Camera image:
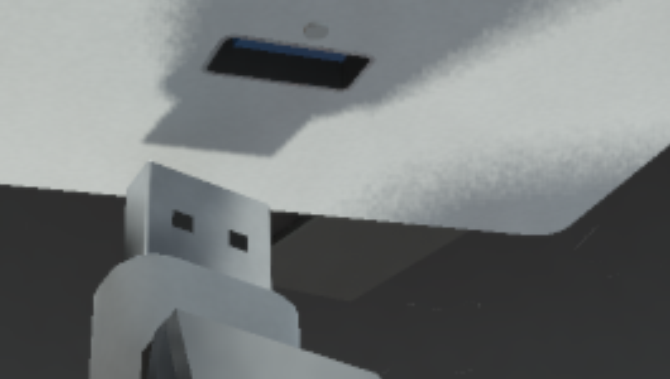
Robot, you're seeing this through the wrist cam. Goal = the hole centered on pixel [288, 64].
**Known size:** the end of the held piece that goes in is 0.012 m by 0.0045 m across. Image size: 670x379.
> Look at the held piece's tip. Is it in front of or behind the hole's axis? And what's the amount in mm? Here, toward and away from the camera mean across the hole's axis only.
Behind, 13.5 mm
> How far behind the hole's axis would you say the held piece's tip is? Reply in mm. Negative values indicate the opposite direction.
+13.5
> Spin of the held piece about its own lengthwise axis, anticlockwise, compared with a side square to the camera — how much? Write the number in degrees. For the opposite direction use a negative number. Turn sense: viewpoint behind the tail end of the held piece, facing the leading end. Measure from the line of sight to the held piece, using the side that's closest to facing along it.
-27
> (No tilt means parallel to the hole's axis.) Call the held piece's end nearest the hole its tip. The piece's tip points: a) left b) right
b
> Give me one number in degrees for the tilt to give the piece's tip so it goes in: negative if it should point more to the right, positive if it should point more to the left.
+4°
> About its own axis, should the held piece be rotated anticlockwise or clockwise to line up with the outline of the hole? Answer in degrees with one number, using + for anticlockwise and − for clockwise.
+8
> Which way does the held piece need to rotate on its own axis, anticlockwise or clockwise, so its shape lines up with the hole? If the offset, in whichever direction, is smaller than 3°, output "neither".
Anticlockwise
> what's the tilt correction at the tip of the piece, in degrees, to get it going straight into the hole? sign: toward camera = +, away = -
+15°
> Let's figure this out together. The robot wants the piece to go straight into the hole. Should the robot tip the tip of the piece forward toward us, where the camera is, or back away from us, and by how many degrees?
Forward toward us, 15 degrees.
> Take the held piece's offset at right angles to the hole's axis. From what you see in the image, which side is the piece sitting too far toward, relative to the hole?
The left
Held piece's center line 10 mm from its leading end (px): [197, 285]
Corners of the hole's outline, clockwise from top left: [227, 36], [372, 57], [345, 89], [203, 70]
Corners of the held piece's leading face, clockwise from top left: [148, 157], [271, 203], [246, 232], [125, 188]
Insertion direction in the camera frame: [-0.13, -0.93, 0.35]
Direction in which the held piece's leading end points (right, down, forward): [-0.05, -0.81, 0.58]
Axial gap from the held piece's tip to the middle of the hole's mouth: 4.2 mm
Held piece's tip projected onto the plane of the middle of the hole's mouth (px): [194, 153]
